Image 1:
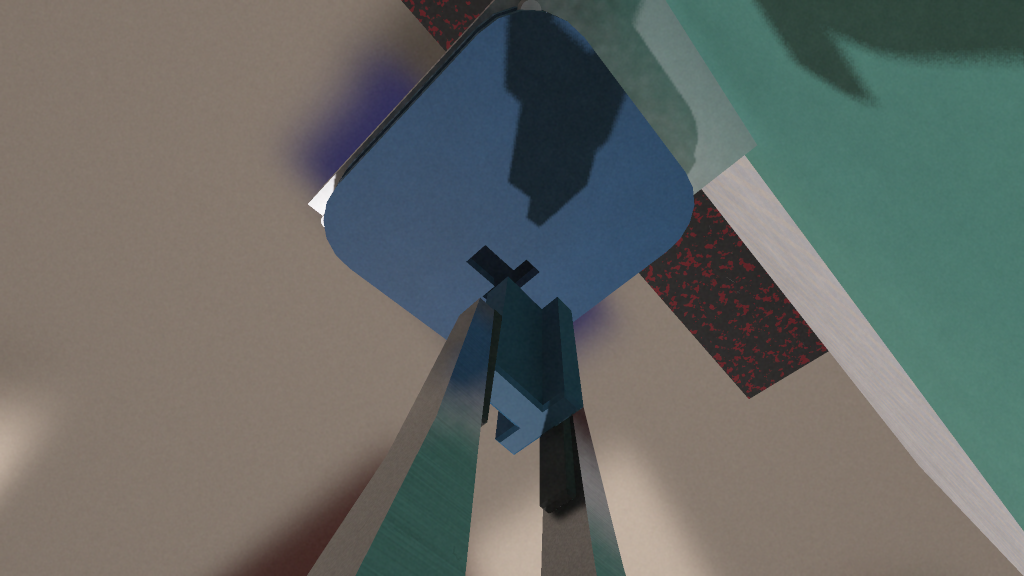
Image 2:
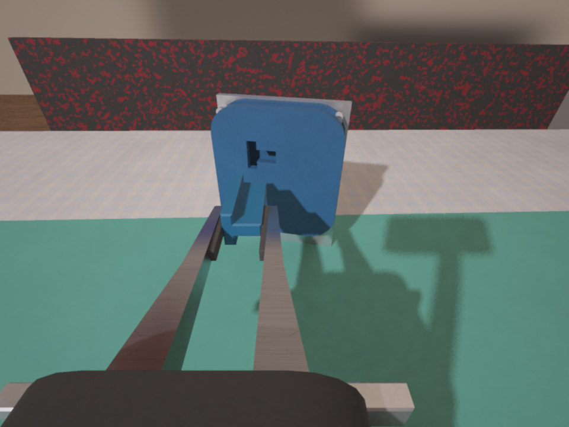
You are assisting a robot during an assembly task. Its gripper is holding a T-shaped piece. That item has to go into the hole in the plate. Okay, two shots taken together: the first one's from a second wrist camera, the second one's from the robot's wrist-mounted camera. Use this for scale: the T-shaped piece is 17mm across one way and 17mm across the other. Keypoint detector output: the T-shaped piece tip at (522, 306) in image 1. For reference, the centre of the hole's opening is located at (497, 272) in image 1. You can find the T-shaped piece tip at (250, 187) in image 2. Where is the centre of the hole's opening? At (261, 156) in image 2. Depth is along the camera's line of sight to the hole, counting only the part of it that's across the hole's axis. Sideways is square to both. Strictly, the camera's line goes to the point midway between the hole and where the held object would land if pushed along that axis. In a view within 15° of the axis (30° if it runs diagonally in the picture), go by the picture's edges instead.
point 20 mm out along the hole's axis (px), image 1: (501, 311)
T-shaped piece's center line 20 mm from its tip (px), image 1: (519, 350)
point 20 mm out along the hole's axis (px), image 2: (252, 171)
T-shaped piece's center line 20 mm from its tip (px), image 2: (246, 207)
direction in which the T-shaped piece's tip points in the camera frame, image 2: [0.00, -0.56, 0.83]
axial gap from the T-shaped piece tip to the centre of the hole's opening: 25.6 mm
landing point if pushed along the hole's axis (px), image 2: (262, 166)
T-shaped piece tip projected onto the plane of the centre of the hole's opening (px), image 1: (513, 256)
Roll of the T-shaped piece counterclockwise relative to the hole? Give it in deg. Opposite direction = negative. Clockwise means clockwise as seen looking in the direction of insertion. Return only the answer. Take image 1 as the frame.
+1
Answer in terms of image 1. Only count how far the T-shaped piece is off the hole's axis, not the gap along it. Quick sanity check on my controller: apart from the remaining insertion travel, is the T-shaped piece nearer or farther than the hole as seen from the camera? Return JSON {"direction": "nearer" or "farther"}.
{"direction": "nearer"}
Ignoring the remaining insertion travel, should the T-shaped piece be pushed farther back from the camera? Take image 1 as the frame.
Yes.
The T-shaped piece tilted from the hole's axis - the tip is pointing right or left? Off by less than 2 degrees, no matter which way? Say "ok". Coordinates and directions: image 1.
right
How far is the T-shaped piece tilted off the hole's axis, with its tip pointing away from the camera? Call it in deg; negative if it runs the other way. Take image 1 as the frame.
+8
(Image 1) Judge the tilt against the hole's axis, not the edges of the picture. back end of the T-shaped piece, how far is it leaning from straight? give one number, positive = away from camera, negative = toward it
-8°
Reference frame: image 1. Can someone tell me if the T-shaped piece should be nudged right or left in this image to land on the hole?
It should be nudged left.
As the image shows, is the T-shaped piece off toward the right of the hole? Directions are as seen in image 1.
Yes
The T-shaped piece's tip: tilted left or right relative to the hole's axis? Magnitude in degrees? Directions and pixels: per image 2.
left, 9 degrees
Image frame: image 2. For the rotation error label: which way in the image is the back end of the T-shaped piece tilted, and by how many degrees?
Right, 9°
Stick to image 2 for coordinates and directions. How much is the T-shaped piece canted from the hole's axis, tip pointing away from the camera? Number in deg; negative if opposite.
+6
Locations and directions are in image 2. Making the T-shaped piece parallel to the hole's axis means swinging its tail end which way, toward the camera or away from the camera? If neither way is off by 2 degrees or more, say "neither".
away
